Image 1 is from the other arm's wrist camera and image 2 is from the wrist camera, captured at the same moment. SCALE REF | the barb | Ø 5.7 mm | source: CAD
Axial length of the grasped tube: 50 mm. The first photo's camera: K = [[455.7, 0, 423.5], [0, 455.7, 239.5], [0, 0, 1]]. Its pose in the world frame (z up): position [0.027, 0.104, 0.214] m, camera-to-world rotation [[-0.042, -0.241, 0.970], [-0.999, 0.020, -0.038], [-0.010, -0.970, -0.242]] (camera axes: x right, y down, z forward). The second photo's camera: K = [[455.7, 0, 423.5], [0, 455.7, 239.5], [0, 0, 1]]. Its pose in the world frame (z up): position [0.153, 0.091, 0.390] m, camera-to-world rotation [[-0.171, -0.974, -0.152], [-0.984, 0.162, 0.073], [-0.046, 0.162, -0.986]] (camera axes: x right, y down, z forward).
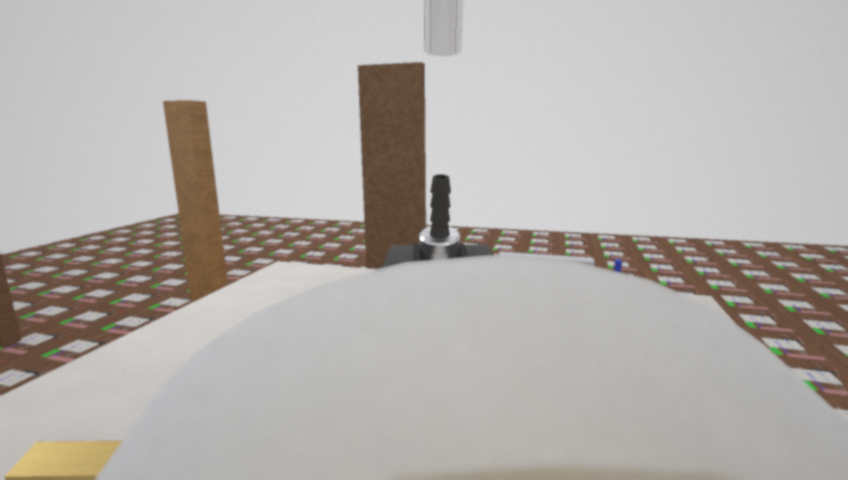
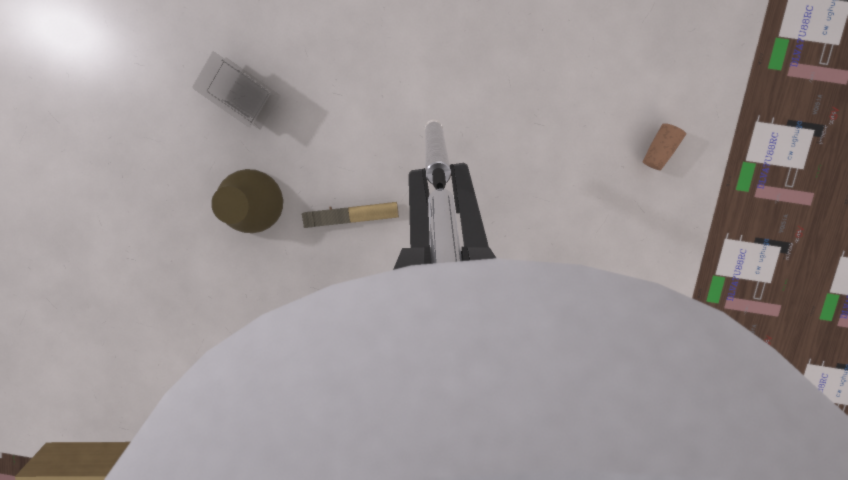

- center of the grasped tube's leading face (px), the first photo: [442, 51]
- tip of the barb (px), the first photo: [440, 177]
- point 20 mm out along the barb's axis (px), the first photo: [442, 98]
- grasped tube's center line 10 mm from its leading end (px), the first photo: [443, 4]
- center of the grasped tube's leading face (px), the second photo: [440, 199]
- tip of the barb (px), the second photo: [439, 185]
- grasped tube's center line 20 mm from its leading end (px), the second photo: [443, 230]
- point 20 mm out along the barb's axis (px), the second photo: [441, 202]
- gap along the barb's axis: 30.0 mm
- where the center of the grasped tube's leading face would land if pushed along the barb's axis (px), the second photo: [438, 174]
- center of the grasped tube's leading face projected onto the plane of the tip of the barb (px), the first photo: [440, 170]
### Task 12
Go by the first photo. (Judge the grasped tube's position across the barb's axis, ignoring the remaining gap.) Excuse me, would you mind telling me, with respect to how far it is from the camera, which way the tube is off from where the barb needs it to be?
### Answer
Too far from the camera
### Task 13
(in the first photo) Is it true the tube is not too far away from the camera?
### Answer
No
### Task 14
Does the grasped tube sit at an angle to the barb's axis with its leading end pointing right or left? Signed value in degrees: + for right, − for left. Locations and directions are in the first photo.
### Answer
0
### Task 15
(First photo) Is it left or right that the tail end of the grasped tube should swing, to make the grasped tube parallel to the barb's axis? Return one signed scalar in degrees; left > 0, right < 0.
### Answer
0
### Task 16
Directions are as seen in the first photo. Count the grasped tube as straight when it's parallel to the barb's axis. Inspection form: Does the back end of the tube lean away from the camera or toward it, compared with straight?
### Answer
The back end leans 8° toward the camera.
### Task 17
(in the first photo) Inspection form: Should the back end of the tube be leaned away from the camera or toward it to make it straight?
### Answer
The back end should be leaned 8° away from the camera.
